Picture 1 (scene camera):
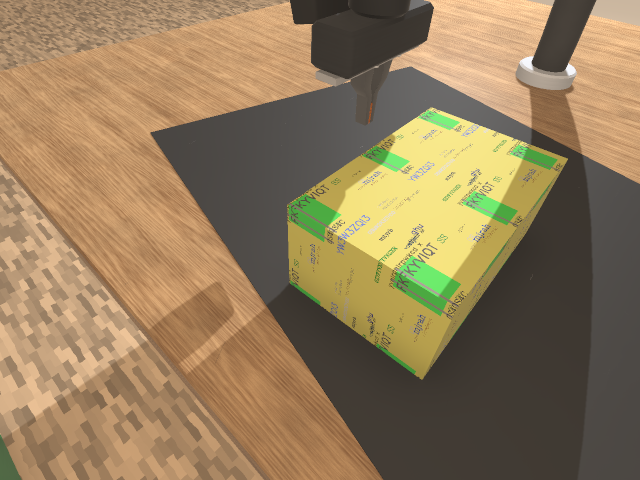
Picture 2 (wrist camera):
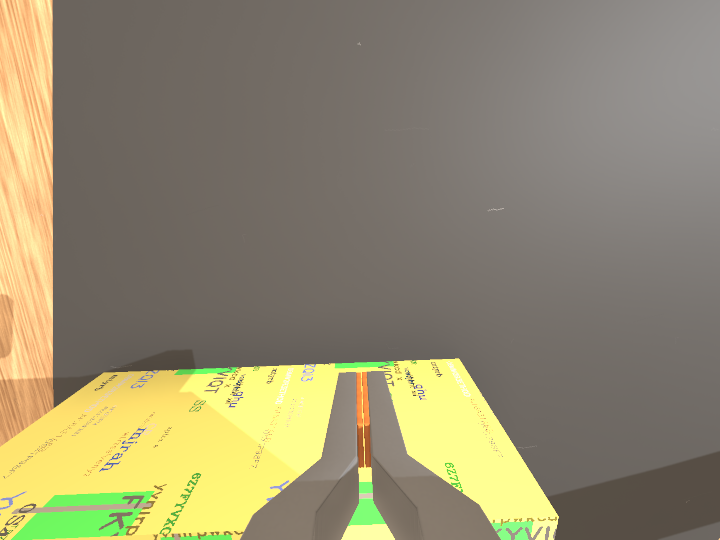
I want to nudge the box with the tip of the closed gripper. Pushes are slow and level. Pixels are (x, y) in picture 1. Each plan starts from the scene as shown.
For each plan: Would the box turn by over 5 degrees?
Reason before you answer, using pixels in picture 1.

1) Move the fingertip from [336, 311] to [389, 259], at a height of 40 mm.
Center of mass: [427, 221]
Looking along the push, its line passes 1 mm left of the center of mass.
That leaves almost no lever to turn it.
Answer: No.

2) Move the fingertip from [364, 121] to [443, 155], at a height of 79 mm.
Center of mass: [427, 221]
Looking along the push, its line passes 45 mm left of the center of mass.
Pushing on the left turns it clockwise.
Answer: Yes.
